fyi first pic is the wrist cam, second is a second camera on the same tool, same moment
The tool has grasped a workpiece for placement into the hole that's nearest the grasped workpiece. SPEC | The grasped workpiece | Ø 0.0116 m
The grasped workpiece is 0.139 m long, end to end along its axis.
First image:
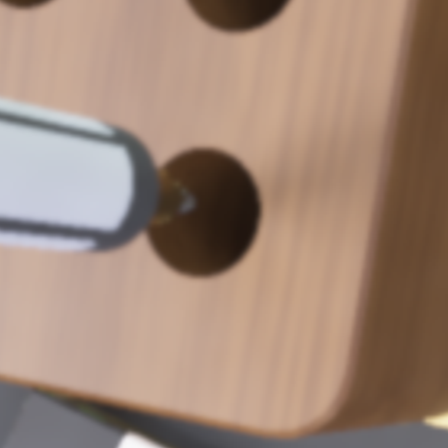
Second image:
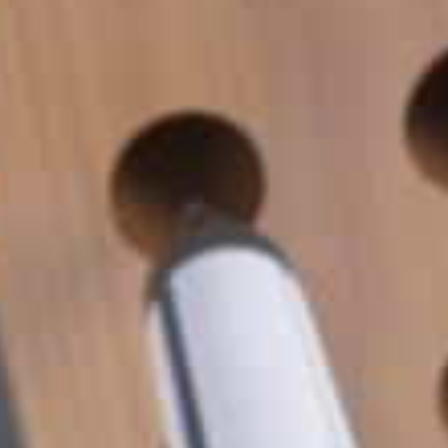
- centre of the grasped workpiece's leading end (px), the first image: (189, 202)
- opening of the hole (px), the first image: (201, 212)
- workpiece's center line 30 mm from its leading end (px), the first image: (39, 178)
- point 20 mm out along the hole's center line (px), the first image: (109, 198)
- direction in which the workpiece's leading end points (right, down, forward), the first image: [0.42, -0.02, 0.91]
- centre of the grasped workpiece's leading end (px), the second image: (195, 208)
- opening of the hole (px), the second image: (186, 190)
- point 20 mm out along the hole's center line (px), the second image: (210, 282)
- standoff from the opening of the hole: 2.5 mm
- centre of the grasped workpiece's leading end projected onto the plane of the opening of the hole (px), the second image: (192, 198)
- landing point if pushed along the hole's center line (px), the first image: (199, 204)

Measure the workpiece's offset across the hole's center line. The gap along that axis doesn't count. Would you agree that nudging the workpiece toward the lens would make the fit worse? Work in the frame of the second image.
No

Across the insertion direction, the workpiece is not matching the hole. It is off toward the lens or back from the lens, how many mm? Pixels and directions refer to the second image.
Back from the lens, 0.8 mm.
